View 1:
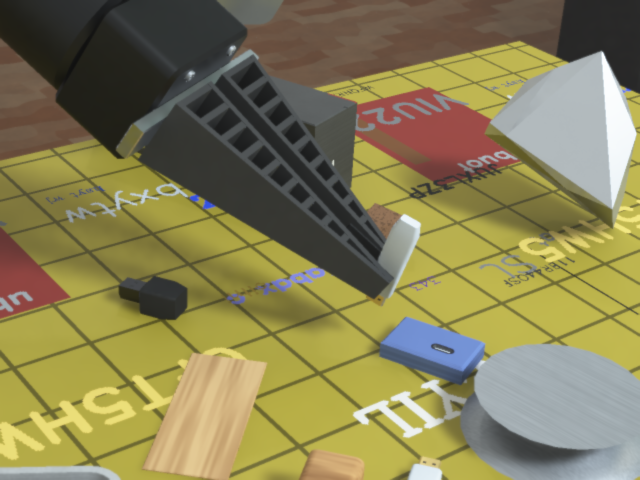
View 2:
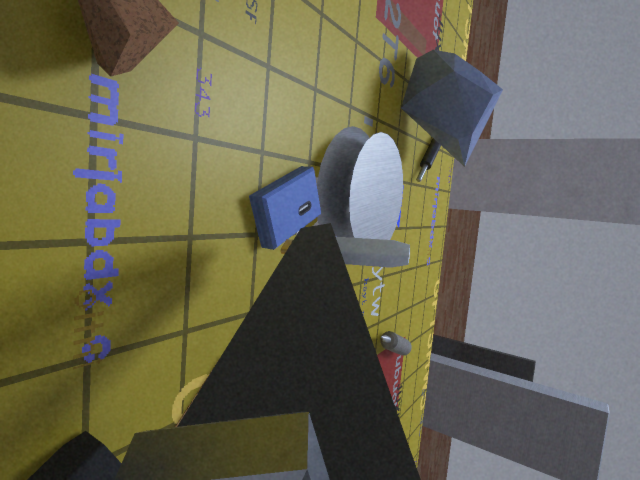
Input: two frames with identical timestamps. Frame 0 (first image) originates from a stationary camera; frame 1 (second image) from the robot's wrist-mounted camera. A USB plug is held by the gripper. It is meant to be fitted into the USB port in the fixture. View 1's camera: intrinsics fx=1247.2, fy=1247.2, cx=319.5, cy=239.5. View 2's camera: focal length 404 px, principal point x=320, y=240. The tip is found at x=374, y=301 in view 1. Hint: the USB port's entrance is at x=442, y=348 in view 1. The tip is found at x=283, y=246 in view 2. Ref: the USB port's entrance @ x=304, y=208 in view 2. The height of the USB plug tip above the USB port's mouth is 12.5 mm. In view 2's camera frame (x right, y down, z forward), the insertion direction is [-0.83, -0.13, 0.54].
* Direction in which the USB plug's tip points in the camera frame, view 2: [-0.97, -0.06, 0.25]
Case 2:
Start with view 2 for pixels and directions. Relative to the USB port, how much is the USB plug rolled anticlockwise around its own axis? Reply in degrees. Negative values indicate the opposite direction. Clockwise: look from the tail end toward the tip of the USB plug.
+4
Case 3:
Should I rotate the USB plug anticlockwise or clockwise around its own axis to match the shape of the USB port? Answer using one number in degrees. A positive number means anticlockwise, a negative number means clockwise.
-4
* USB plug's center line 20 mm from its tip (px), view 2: x=334, y=249
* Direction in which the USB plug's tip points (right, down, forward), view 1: [-0.28, 0.71, 0.65]
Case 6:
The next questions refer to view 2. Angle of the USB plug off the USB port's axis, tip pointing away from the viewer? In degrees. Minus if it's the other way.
-18
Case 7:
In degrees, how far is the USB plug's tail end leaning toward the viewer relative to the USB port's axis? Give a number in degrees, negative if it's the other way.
-18
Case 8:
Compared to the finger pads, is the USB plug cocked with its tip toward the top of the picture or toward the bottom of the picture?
Up
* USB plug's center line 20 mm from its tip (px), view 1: x=389, y=268
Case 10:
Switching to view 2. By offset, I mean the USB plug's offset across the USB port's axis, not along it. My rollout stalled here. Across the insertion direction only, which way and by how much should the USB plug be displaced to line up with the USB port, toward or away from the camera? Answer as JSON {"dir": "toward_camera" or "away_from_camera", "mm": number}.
{"dir": "away_from_camera", "mm": 28}
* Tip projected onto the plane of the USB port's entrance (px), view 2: x=259, y=242
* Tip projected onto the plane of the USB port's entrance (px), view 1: x=372, y=325
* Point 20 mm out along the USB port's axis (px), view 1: x=447, y=308
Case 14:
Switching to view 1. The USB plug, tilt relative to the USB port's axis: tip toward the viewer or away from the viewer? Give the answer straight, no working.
Away
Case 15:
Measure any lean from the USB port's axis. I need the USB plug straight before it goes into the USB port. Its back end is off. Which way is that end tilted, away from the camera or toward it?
Toward the camera.
